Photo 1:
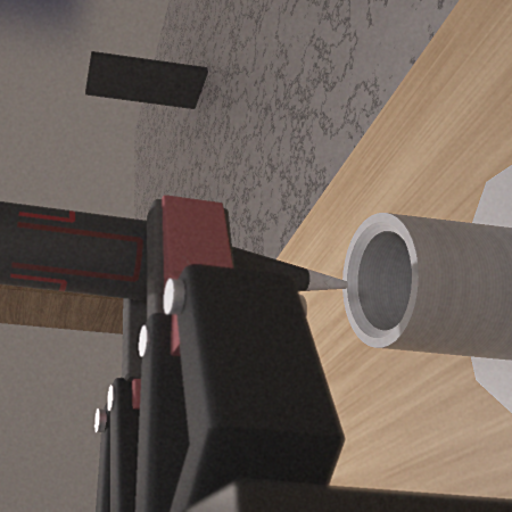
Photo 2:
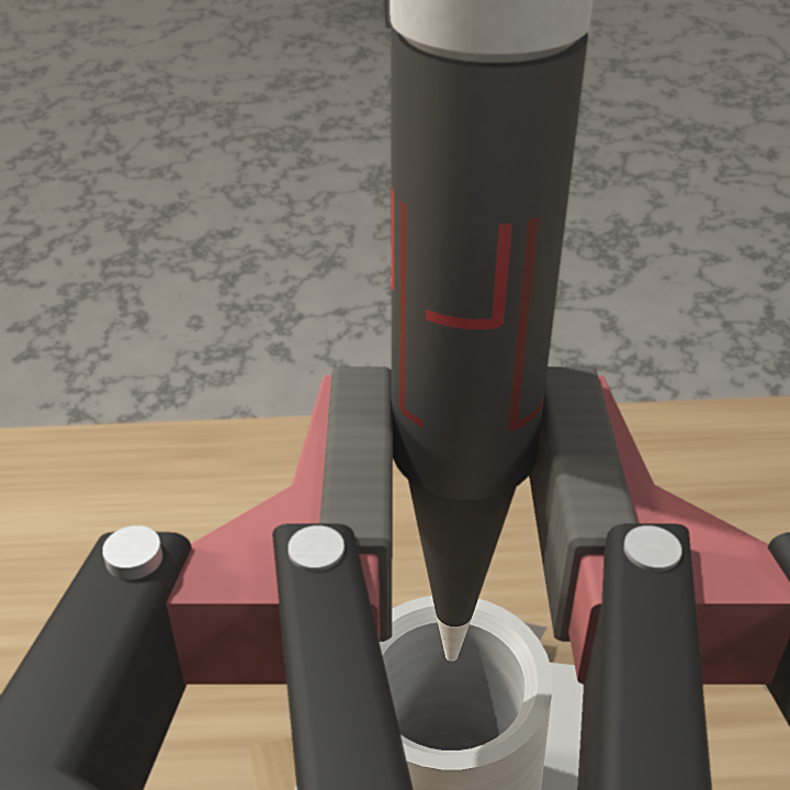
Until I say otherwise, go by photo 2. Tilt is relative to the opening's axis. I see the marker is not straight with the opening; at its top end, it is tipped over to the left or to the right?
It is tipped to the right.
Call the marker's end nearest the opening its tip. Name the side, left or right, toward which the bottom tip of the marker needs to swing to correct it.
right
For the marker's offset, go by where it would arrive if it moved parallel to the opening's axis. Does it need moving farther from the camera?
Yes.
